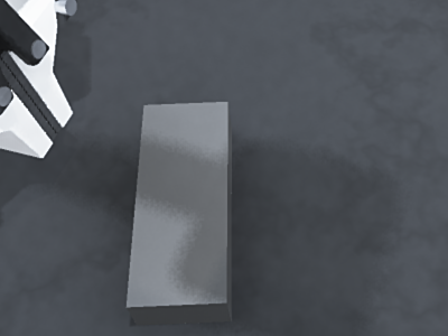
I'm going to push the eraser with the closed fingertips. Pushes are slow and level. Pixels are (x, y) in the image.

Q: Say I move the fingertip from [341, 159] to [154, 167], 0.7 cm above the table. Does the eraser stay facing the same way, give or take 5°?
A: No.
